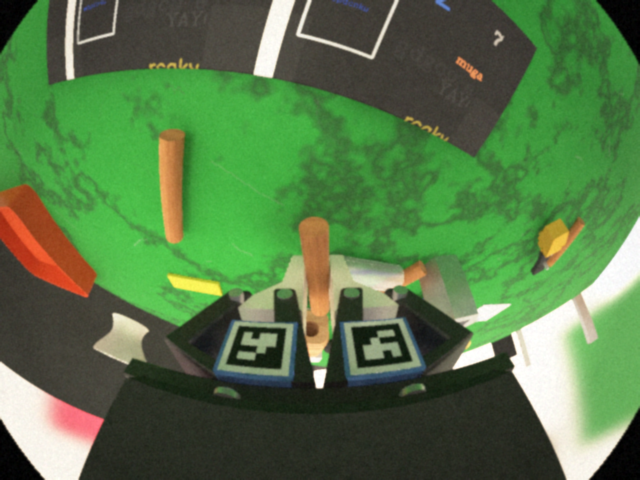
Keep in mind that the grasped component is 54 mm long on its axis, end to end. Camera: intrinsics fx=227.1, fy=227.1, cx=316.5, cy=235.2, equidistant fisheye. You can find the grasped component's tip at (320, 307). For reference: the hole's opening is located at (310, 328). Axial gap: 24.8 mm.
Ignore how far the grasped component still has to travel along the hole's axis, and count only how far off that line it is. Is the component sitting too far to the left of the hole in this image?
No

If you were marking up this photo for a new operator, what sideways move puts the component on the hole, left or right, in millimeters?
Left, 0.9 mm

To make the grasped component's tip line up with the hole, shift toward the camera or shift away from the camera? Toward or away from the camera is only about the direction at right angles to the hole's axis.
toward

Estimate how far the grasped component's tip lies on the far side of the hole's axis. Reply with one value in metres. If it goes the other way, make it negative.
0.0034

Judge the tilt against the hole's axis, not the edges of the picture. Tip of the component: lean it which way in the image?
Left

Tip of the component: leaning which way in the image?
Right
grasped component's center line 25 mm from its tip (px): (318, 280)
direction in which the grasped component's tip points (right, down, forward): [0.05, 0.70, 0.71]
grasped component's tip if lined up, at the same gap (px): (316, 313)
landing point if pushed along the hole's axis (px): (314, 324)
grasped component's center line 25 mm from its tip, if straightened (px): (329, 282)
